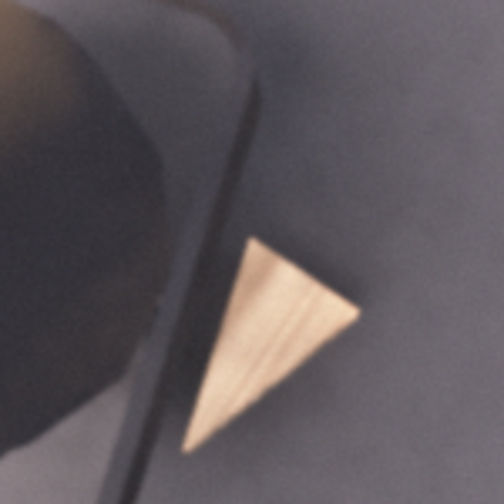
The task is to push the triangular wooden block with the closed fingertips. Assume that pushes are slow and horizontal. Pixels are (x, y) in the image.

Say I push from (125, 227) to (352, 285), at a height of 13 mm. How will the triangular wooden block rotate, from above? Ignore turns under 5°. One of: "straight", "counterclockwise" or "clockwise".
clockwise
